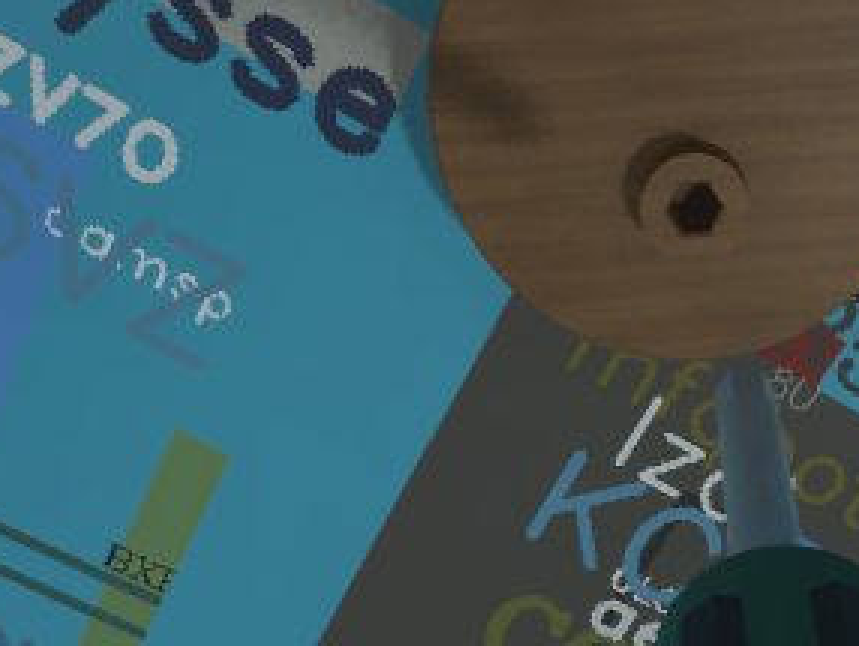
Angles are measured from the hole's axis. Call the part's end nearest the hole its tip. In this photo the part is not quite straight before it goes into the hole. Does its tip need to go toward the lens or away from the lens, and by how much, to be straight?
Toward the lens, 5°

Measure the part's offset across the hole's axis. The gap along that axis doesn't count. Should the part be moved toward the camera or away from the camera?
toward the camera

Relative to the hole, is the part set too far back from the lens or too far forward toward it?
Too far back from the lens, 3.3 mm.

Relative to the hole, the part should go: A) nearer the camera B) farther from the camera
A

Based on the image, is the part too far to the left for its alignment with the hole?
No

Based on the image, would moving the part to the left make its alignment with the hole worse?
No

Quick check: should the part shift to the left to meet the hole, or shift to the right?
It should shift to the left.
